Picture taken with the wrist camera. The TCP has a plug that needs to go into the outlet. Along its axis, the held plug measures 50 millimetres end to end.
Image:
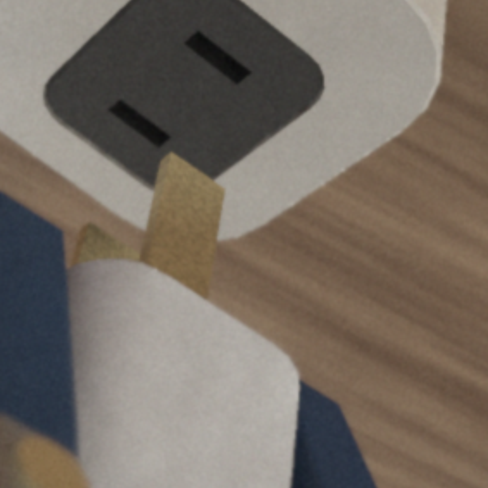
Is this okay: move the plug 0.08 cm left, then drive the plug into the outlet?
No. Swing the plug's tail end 3° left, pivoting on its tip. Then make that move, and slide it straight in.
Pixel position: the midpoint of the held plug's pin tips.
(151, 206)
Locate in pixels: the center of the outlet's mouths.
(177, 92)
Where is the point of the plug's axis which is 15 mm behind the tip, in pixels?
(124, 328)
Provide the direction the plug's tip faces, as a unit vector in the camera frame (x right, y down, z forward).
[0.23, -0.69, 0.68]
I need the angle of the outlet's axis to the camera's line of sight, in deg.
40
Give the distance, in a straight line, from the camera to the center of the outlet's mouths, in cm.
13.0 cm
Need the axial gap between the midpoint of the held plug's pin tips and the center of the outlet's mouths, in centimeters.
1.66
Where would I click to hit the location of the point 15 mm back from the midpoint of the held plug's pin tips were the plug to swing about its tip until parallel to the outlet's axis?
(115, 326)
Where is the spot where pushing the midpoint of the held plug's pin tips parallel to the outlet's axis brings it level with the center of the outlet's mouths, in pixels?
(184, 96)
